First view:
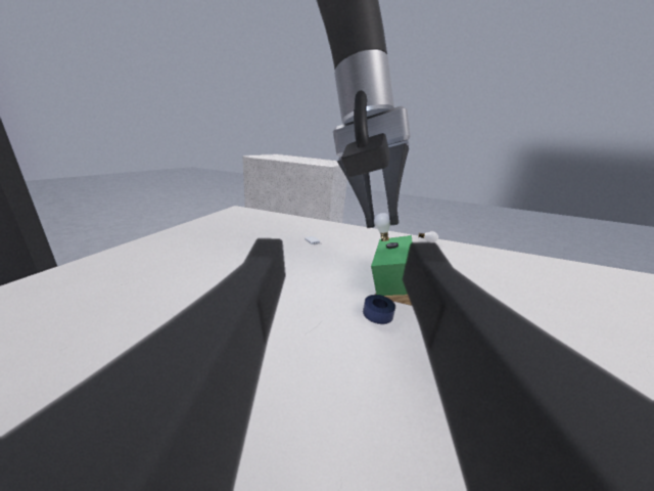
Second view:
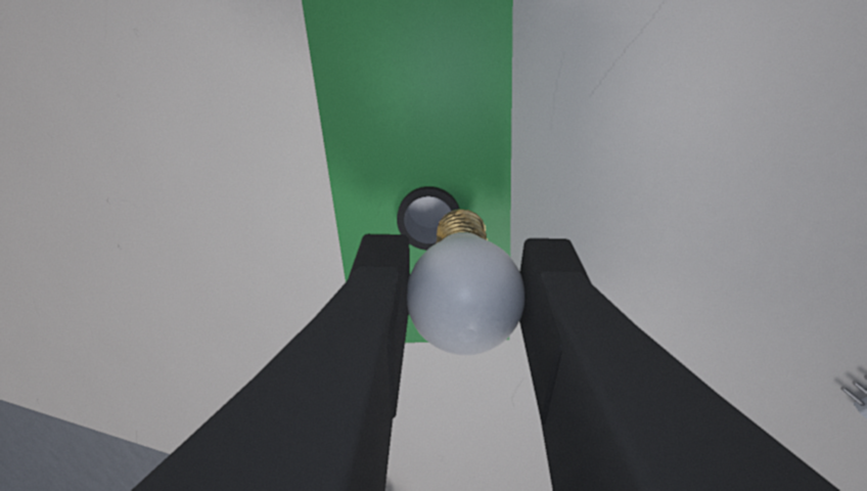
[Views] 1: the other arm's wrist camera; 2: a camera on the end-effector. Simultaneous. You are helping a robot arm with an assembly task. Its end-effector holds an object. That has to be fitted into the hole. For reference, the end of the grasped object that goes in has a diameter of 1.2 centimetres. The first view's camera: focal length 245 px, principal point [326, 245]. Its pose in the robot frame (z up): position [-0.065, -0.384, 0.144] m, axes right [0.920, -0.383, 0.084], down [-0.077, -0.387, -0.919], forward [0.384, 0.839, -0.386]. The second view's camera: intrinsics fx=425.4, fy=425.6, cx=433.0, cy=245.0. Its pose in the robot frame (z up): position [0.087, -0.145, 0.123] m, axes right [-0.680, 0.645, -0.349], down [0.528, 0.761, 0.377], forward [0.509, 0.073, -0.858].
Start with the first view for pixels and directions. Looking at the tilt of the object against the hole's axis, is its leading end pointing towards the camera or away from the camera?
Towards
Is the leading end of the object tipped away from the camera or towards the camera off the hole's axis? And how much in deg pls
Towards, 9°
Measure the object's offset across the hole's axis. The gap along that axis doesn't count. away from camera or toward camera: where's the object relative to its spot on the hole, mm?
away from camera, 1.5 mm
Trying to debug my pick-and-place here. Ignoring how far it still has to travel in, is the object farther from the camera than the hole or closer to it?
Farther
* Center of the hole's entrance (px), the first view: [392, 244]
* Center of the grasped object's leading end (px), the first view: [385, 240]
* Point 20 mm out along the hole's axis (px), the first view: [389, 230]
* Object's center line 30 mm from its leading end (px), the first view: [382, 218]
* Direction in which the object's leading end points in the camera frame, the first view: [0.18, 0.97, 0.15]
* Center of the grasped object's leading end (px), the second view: [460, 229]
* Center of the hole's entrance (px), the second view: [428, 220]
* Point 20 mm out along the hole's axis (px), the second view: [424, 251]
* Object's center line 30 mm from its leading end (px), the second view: [465, 308]
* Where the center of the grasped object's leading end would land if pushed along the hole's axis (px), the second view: [460, 221]
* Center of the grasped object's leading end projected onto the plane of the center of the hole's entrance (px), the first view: [385, 245]
